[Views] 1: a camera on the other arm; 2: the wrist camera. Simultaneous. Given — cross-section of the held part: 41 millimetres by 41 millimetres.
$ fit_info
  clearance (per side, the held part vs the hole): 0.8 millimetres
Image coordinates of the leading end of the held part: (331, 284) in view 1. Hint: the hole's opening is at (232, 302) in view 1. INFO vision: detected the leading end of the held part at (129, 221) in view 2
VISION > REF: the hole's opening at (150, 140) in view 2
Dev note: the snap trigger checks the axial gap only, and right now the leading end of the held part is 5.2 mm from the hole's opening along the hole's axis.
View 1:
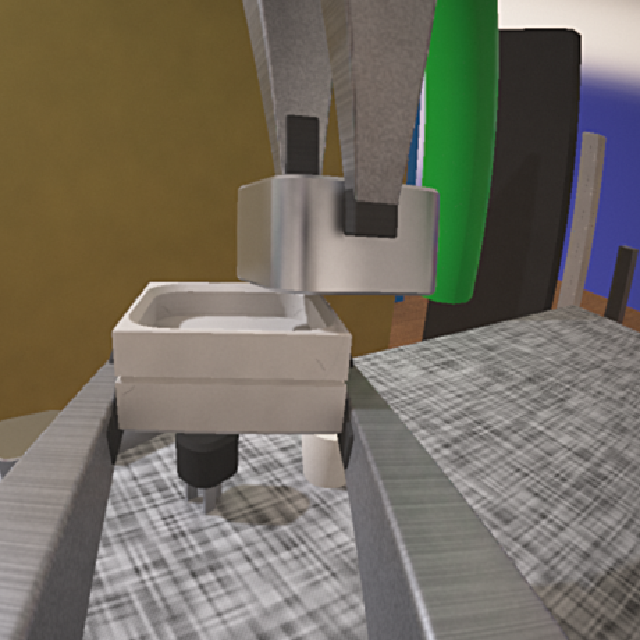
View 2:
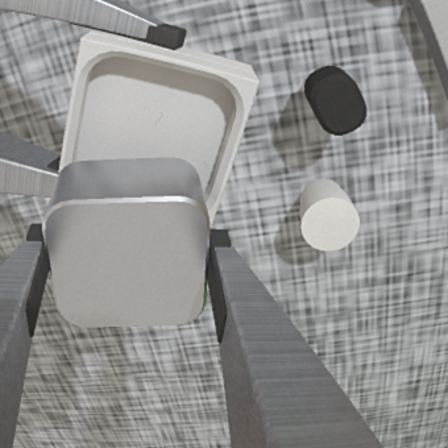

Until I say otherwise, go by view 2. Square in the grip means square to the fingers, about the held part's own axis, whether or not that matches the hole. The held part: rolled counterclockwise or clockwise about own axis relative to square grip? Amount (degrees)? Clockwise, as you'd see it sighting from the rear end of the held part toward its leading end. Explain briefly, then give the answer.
Across its leading end, its midline runs from (63, 223) to (196, 219)
Square in the fingers, that would run from (63, 219) to (195, 223)
So it's rolled about 4° counterclockwise
Final answer: Counterclockwise, 4°
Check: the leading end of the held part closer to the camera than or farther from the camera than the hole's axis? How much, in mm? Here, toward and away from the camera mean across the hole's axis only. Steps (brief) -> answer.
View 2: leading end at (129, 221), hole at (150, 140)
View 1: leading end at (331, 284), hole at (232, 302)
Let g be the gap along the axis, d the offset away from view 2's camera, and s the offset to the right in view 2
s ≈ -0.5 mm
In view 2 it looks 24.4 mm out along the axis: 0.36 g + 0.93 d + 0.01 s = 24.4
In view 1 it looks 5.0 mm out along the axis: 0.97 g + 0.24 s = 5.0
Solving: g = 5.3 mm, d = 24.2 mm
Final answer: Farther, 24.2 mm
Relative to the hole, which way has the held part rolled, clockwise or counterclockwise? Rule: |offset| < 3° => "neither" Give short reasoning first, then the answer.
Across its leading end, its midline runs from (63, 223) to (196, 219)
Matched to the hole, that would run from (63, 209) to (193, 233)
So it's rolled about 14° counterclockwise
Final answer: Counterclockwise
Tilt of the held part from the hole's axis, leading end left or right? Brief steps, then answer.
Leading end at (129, 221)
20 mm back along its center line: (128, 261)
If it were straight, that would be at (120, 259)
The difference has a component of 7.9 px right
At about 3.83 px/mm, that's 7.9 / 3.83 = 2.1 mm
Its rear end leans asin(2.1 / 20) = 6° that way, so its leading end points left
Final answer: Left
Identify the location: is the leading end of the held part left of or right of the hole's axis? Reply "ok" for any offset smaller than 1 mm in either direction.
ok
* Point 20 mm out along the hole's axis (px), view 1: (233, 221)
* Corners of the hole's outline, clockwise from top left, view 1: (158, 284), (306, 286), (334, 329), (129, 325)
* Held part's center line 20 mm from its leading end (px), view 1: (333, 203)
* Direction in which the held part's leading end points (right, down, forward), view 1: [-0.01, 0.96, 0.27]
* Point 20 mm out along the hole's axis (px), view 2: (143, 169)
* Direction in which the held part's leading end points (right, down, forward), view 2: [0.01, -0.57, 0.82]
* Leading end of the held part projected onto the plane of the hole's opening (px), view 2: (131, 212)
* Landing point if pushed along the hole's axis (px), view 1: (330, 305)
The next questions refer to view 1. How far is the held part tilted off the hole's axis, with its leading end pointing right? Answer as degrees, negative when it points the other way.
1
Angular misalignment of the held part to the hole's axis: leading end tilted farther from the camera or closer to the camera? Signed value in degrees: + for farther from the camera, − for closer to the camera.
-6
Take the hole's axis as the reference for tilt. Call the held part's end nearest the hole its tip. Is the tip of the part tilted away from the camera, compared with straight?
No
